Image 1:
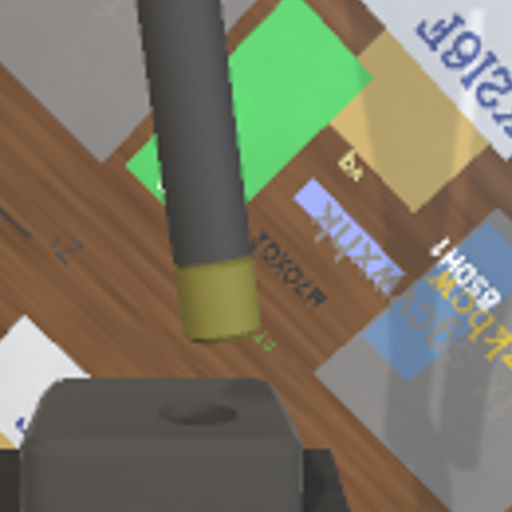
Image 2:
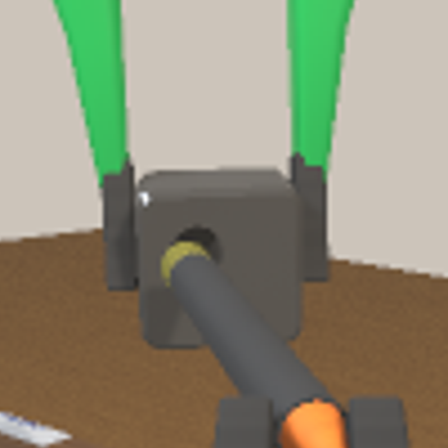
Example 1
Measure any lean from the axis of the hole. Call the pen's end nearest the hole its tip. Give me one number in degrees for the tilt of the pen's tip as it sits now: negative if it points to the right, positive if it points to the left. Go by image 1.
-8°
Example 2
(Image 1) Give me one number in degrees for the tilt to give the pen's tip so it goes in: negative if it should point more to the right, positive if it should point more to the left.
+8°
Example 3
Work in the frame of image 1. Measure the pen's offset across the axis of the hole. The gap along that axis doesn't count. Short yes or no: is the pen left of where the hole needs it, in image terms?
No
